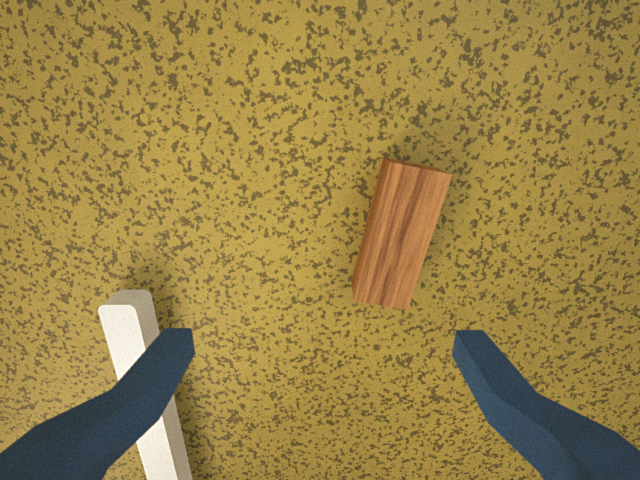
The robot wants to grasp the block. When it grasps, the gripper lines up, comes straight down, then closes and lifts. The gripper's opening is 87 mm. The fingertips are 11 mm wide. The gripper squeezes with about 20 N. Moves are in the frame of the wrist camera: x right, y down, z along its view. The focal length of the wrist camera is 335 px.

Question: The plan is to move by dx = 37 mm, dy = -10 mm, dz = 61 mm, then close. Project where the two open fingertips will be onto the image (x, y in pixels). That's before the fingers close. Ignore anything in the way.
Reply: (308, 286) and (477, 286)

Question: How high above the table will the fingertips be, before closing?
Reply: 14 mm

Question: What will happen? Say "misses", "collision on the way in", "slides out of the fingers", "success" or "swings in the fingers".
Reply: success
